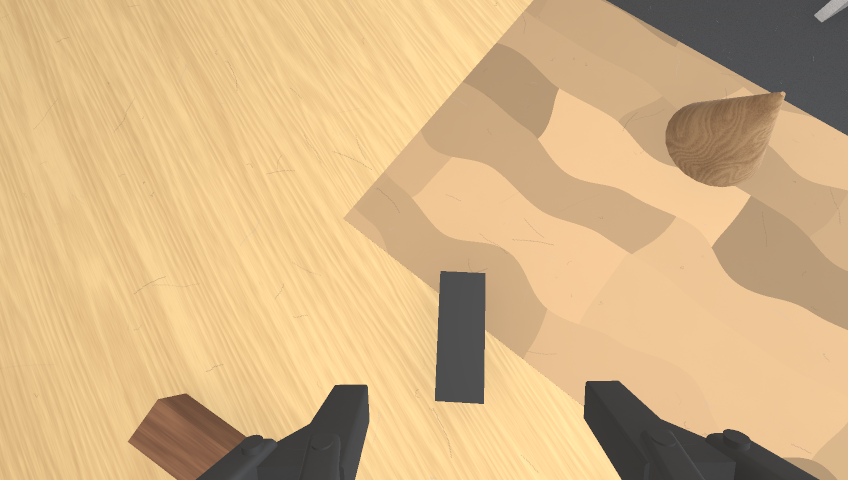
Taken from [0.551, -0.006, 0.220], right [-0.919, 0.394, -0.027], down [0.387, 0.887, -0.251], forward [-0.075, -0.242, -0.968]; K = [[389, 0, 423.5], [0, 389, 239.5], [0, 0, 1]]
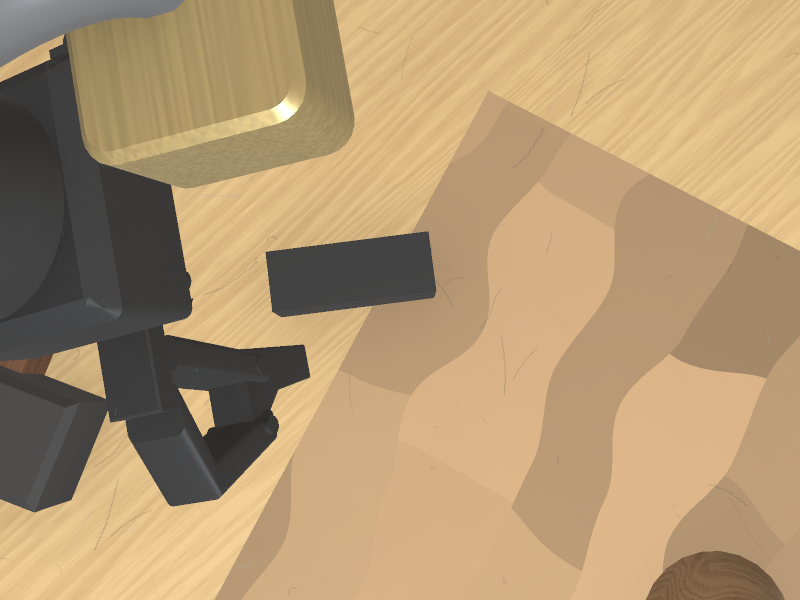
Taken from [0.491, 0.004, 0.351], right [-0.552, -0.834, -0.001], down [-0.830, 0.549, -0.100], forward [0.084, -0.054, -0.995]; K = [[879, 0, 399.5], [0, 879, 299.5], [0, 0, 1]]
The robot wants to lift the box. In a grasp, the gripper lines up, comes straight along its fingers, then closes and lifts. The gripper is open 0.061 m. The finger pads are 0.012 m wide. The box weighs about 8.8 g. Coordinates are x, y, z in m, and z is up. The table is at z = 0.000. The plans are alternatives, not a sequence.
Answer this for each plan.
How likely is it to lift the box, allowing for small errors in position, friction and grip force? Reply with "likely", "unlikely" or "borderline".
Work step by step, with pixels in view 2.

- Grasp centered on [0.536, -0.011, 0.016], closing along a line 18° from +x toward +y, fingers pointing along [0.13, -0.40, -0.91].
Open fingertips: [308, 219] and [432, 316]
Their height above the table: 0.016 m
Way in: clear.
The fingers overlap it by 0.013 m from their tips.
Width at the pads: 0.046 m
Once gripped, the pads press on it head-on.
Weight: about 8.8 g
Center of mass: [352, 275]
The pads can hold that.
Answer: likely

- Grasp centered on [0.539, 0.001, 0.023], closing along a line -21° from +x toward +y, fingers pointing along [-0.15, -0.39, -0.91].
Open fingertips: [322, 199] and [356, 356]
Their height above the table: 0.023 m
Way in: clear.
The fingers overlap it by 0.005 m from their tips.
Width at the pads: 0.023 m
Once gripped, the pads press on it head-on.
Weight: about 8.8 g
Center of mass: [352, 275]
The pads can hold that.
Answer: likely
